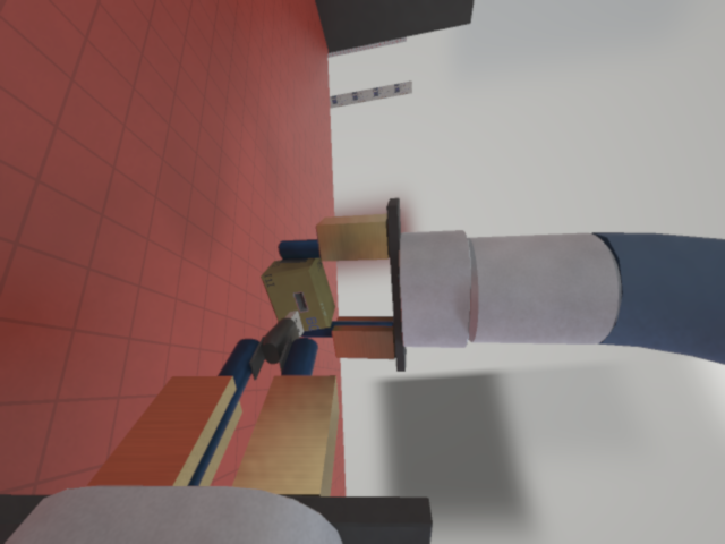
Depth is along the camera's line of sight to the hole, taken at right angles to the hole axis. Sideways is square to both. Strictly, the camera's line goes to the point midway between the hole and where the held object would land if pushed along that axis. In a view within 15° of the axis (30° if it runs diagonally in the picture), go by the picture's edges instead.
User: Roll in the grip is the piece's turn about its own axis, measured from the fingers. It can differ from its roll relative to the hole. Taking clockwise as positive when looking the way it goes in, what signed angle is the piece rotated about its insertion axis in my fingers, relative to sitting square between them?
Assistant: -11°
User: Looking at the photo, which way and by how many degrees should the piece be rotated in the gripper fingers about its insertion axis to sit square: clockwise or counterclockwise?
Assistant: clockwise, 11°
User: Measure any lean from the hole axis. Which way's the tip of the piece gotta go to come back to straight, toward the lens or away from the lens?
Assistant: Toward
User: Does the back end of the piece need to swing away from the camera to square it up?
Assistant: Yes
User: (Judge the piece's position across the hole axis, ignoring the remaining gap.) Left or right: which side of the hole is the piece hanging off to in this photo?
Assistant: right
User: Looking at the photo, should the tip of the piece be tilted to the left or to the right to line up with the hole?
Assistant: To the left.
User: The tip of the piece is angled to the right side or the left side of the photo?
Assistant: It is angled to the right side.
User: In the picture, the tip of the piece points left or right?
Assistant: right
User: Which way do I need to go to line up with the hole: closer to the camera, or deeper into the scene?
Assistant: Deeper into the scene.
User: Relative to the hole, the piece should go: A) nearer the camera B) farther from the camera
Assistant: B
